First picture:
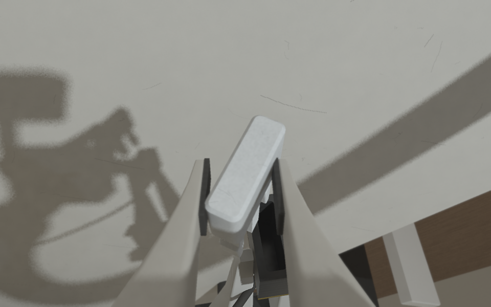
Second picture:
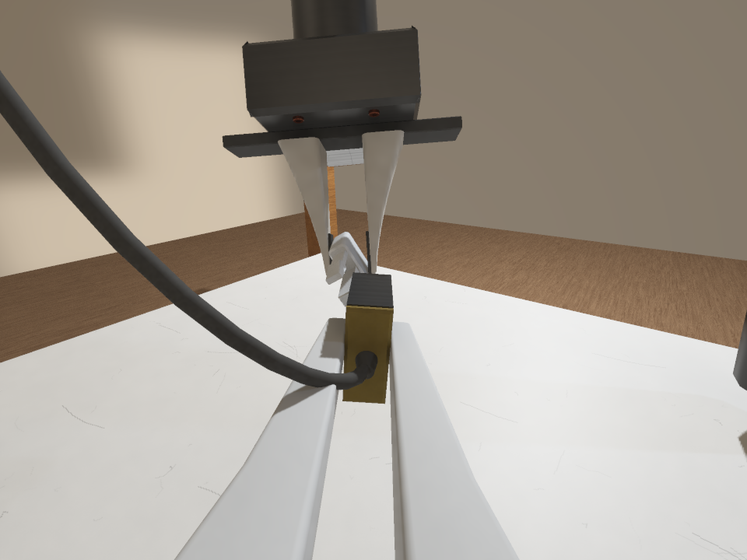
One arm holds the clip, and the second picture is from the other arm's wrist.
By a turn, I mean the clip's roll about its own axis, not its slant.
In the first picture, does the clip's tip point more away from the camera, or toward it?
Away
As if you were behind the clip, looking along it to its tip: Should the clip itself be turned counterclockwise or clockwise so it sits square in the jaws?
Counterclockwise
